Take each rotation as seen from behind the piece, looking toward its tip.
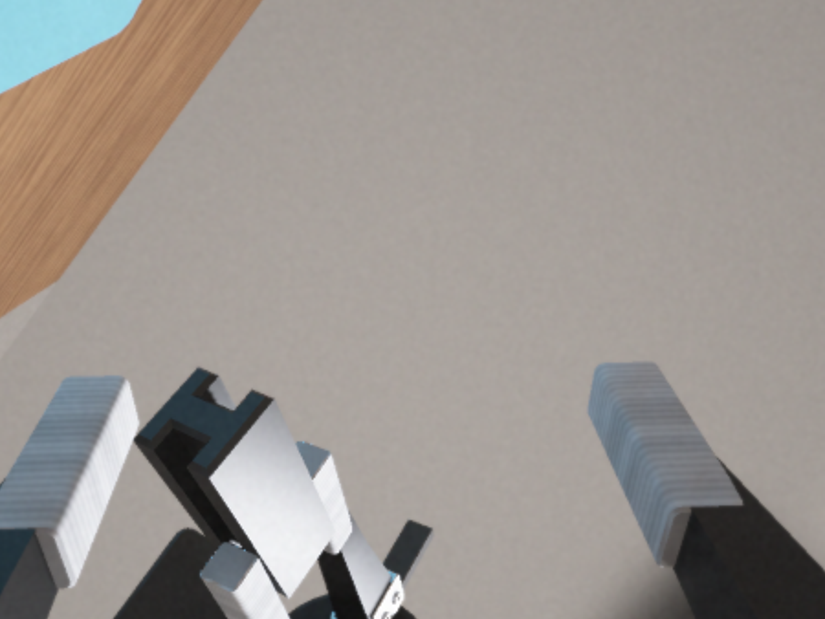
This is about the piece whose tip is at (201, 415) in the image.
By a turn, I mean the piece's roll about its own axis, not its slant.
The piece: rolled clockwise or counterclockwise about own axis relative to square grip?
Counterclockwise
